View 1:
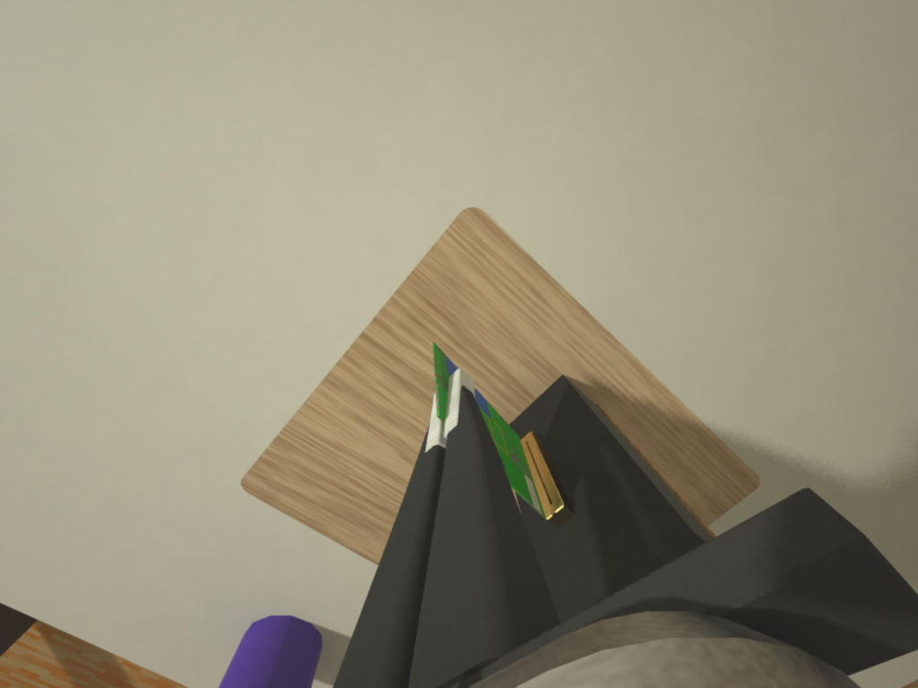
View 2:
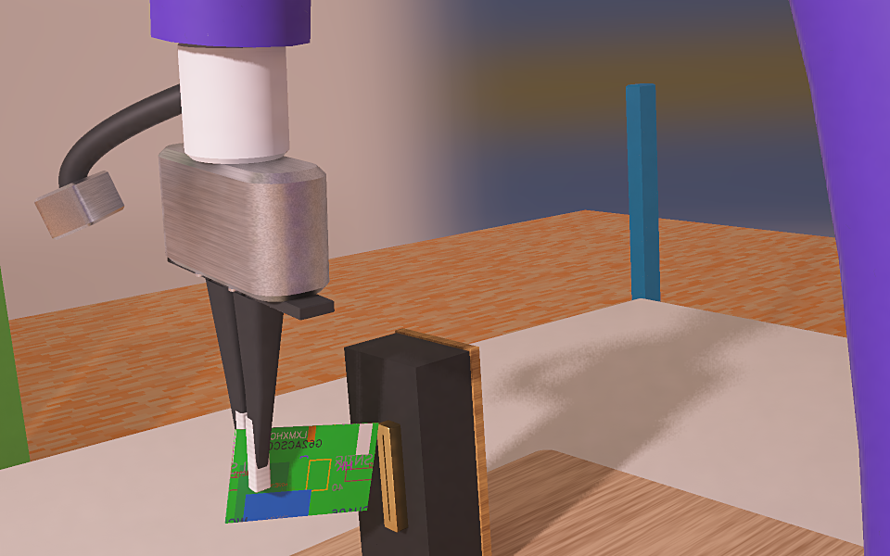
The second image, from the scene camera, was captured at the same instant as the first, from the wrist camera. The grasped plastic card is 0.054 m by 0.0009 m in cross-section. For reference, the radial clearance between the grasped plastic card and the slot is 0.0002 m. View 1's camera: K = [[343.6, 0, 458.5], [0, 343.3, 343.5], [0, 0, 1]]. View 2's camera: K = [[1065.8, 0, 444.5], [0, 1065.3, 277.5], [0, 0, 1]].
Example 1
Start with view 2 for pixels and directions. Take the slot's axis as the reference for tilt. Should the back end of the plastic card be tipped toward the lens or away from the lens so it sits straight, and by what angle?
Toward the lens, 5°
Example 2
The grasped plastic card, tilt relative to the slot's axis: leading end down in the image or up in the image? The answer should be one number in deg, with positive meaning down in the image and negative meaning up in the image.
14
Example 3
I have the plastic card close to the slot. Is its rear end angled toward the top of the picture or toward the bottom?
Top
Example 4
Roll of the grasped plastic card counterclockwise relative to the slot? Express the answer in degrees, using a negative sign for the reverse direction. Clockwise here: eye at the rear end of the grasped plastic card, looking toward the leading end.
-6
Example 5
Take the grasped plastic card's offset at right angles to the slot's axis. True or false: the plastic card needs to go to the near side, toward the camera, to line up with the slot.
False
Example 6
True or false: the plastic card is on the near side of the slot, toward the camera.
True
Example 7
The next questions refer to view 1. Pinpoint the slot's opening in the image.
x=537, y=468
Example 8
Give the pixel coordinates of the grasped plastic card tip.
x=530, y=472
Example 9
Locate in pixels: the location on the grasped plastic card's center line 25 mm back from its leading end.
x=506, y=448
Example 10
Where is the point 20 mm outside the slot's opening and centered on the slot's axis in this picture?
x=513, y=449
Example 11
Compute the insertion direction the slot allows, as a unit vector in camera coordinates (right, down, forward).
[0.74, 0.63, 0.25]
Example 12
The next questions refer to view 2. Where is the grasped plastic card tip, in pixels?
x=372, y=466
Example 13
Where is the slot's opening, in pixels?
x=386, y=478
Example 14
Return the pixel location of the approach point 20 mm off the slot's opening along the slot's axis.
x=359, y=488
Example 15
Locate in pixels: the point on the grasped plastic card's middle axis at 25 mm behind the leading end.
x=333, y=469
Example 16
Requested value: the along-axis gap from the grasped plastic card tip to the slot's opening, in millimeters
9.3 mm
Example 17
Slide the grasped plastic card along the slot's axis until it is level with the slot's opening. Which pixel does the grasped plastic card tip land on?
x=385, y=462
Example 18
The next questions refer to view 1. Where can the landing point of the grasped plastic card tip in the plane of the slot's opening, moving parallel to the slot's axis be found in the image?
x=541, y=481
